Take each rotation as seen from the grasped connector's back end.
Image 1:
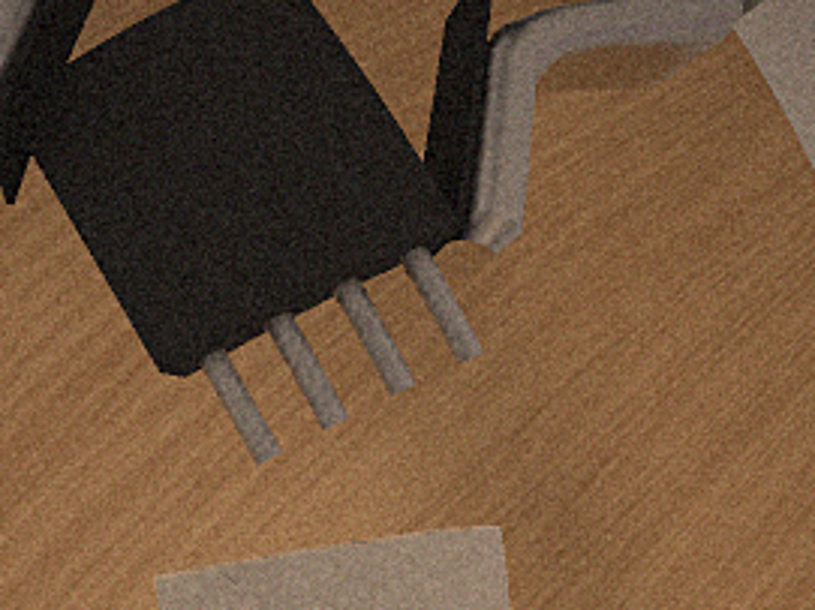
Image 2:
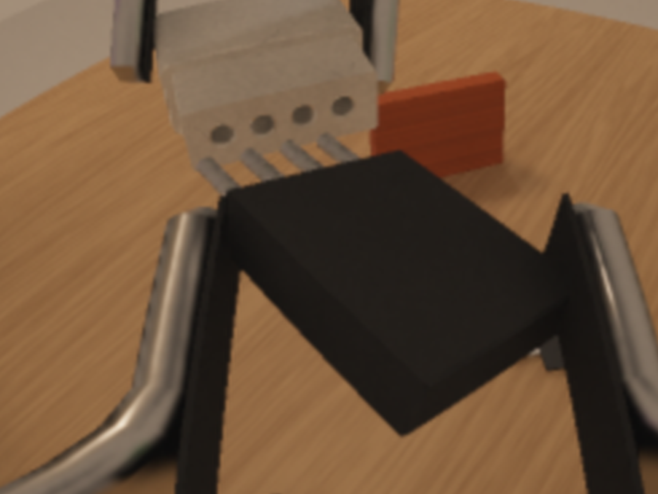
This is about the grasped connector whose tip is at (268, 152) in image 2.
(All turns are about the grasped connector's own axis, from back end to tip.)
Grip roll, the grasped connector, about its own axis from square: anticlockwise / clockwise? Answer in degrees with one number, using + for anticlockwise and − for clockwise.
-17

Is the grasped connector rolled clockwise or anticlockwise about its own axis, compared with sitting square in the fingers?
clockwise
